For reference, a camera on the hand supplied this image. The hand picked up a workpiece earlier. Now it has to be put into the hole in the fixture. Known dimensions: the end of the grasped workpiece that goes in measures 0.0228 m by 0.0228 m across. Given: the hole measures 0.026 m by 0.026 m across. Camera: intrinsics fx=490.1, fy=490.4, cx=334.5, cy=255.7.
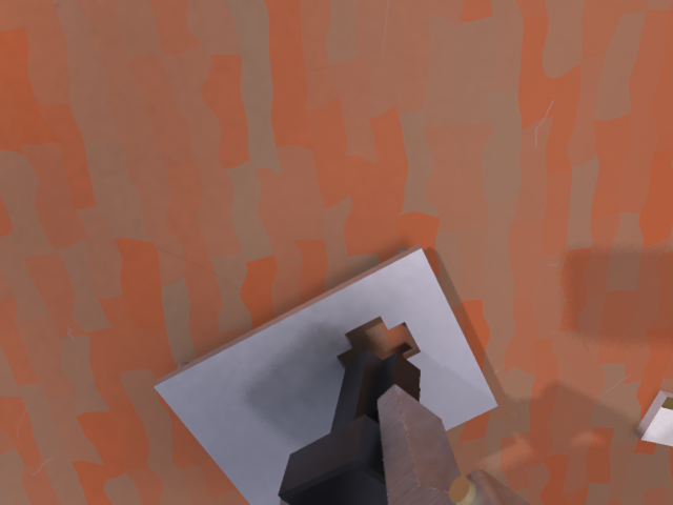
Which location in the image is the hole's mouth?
[378, 354]
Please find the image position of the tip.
[383, 375]
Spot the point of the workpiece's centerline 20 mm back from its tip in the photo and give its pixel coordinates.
[375, 430]
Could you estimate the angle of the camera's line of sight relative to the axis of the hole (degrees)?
33
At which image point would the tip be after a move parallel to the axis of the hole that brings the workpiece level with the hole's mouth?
[377, 357]
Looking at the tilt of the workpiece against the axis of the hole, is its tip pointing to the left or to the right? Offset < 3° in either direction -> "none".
Right
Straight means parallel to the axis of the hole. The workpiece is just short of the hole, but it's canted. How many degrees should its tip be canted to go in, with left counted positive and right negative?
+21°
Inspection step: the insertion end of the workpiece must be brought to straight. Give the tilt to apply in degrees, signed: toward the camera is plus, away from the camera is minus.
-11°
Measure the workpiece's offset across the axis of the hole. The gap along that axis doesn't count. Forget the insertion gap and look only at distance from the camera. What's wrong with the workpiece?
Too far from the camera.
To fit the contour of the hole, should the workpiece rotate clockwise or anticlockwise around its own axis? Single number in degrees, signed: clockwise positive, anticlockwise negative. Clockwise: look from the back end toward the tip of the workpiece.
22
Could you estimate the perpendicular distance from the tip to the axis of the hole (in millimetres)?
1.2
